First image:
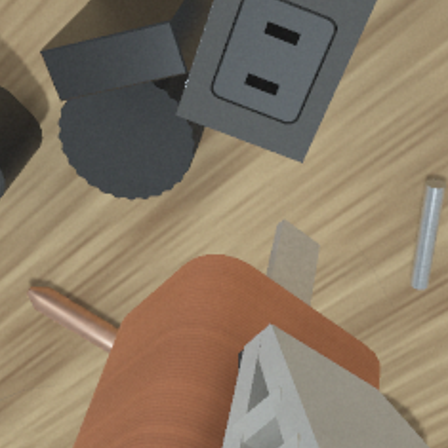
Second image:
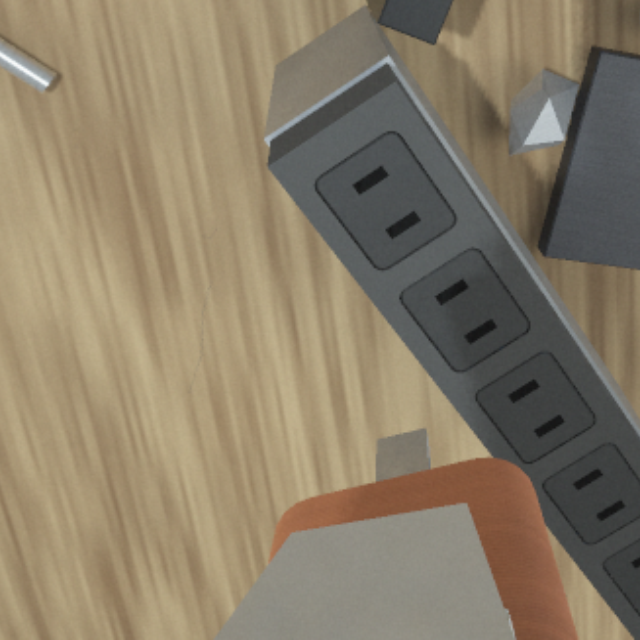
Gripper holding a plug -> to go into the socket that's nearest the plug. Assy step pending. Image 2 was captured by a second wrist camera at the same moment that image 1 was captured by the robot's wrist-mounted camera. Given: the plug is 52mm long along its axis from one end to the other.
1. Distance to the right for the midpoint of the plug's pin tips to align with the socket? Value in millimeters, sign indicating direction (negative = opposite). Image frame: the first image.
-7
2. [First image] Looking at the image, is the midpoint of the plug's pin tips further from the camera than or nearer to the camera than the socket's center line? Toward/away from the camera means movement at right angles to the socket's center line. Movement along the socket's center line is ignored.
Nearer
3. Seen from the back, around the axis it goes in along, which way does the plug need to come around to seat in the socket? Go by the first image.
Counterclockwise
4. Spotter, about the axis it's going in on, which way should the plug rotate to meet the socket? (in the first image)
Counterclockwise
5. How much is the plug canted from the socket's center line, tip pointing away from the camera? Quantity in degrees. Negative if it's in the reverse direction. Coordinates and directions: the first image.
-9
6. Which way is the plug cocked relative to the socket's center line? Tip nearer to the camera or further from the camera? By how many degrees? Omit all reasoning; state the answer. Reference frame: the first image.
Nearer, 9°
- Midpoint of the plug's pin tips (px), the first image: [269, 256]
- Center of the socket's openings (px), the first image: [271, 59]
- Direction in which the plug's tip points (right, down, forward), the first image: [0.18, -0.66, 0.73]
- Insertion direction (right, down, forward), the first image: [0.14, -0.54, 0.83]
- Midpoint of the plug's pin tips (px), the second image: [414, 481]
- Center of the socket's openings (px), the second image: [387, 203]
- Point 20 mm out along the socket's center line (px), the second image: [396, 241]
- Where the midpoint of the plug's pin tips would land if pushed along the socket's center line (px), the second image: [369, 231]
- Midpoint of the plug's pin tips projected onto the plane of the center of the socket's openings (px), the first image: [305, 57]
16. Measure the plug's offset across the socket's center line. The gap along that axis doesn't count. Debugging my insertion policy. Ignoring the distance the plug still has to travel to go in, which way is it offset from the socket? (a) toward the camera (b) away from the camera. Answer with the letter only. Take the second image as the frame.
b
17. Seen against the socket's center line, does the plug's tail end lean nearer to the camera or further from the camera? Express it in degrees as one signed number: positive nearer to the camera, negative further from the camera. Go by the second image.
9
